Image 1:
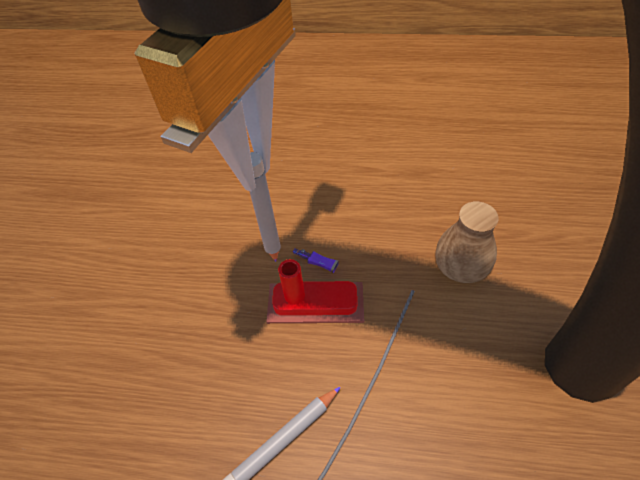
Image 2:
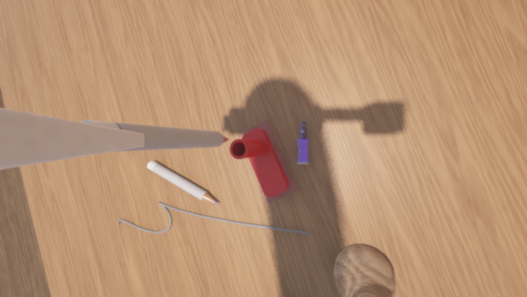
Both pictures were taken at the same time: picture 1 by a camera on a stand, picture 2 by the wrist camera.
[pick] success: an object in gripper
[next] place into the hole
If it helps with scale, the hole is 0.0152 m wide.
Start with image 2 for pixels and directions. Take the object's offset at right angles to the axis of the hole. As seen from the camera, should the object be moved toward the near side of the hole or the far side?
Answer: near
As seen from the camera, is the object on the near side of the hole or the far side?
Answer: far
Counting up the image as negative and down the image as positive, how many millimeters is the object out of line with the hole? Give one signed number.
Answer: -10.1 mm
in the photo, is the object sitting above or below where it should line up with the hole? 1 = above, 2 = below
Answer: 1
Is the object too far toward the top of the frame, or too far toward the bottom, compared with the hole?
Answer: Too far toward the top
